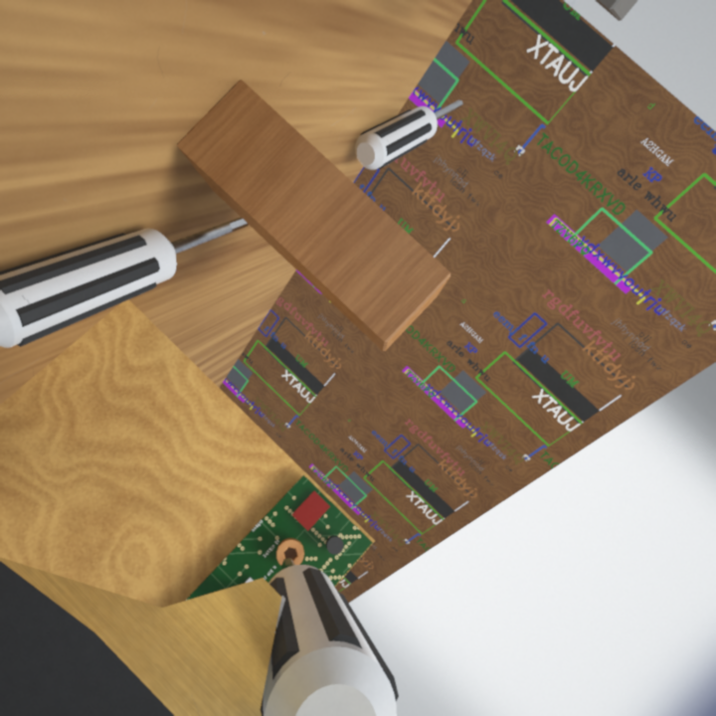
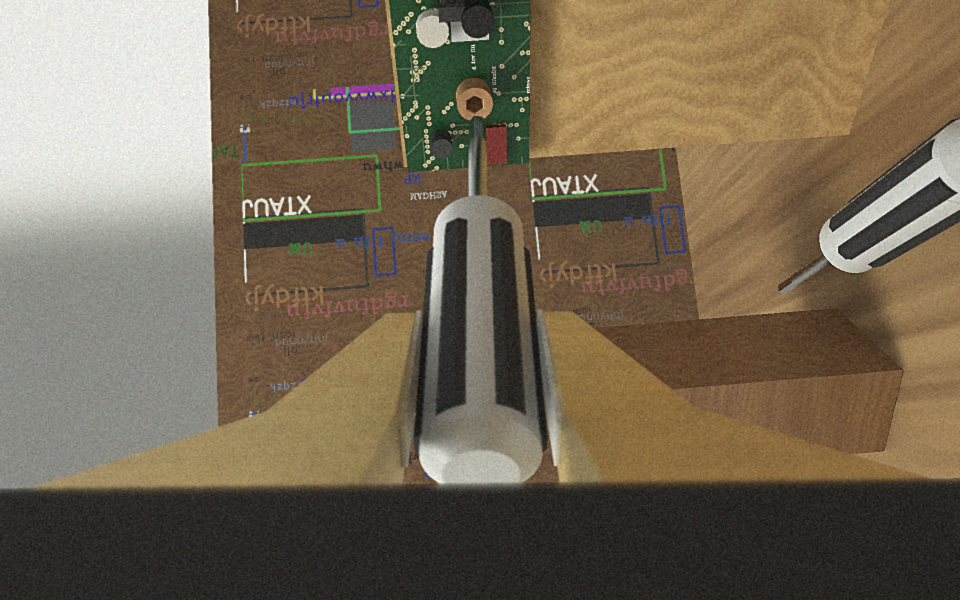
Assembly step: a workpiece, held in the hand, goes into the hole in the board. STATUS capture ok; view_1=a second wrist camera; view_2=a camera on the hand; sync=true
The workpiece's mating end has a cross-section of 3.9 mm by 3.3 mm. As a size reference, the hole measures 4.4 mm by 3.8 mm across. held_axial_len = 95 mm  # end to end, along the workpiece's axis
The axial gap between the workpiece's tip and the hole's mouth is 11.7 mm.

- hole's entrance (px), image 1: (290, 554)
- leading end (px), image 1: (288, 564)
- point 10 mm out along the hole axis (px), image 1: (290, 559)
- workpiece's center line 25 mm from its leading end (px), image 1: (293, 585)
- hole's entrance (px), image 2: (475, 104)
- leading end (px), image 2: (477, 122)
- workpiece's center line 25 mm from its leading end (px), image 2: (478, 182)
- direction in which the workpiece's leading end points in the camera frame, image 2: [-0.01, -0.65, 0.76]
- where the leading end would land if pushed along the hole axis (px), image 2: (473, 99)
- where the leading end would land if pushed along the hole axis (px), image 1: (288, 558)

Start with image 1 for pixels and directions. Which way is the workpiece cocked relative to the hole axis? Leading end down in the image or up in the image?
up

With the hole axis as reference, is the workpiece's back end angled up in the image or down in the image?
down

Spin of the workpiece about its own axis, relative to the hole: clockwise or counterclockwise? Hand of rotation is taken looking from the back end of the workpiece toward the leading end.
counterclockwise

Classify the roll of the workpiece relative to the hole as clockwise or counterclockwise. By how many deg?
20° counterclockwise

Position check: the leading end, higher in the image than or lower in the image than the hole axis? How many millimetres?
1.2 mm lower

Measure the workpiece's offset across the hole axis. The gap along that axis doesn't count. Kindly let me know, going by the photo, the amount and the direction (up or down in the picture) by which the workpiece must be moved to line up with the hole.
Up, 1.2 mm

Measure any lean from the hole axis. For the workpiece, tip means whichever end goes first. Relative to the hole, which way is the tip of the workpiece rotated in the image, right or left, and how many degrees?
Left, 3 degrees

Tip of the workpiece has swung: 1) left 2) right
1

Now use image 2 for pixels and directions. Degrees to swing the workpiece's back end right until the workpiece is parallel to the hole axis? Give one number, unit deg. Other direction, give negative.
4

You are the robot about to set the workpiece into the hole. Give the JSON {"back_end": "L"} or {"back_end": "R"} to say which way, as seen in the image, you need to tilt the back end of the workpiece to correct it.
{"back_end": "R"}
